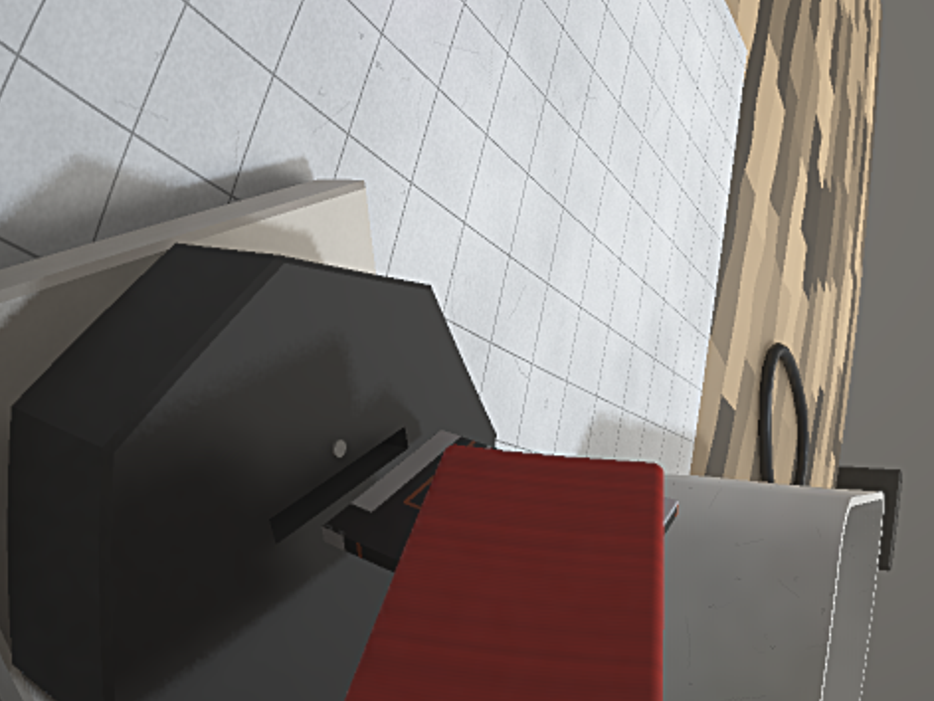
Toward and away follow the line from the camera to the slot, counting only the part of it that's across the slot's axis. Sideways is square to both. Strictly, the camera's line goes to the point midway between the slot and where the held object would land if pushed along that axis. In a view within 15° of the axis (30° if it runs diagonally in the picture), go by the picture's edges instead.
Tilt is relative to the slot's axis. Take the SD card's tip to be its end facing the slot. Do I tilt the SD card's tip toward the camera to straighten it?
No.

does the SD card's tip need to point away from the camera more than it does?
yes

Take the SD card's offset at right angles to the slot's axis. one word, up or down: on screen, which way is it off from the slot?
up

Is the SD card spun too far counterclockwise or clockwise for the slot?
Counterclockwise

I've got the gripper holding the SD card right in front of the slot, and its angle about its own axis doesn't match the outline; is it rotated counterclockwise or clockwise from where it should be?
It's rotated 2° counterclockwise from where it should be.

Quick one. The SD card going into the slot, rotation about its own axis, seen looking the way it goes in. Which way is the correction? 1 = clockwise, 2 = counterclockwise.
1

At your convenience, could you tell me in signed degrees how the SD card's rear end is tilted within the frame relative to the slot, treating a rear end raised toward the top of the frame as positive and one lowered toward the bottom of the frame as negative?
-7°

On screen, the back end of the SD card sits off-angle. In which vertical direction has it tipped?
Down

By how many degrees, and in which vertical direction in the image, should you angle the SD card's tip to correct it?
7° down

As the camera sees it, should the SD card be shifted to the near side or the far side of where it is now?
the near side

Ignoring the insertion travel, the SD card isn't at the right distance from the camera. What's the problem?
It's too far from the camera.
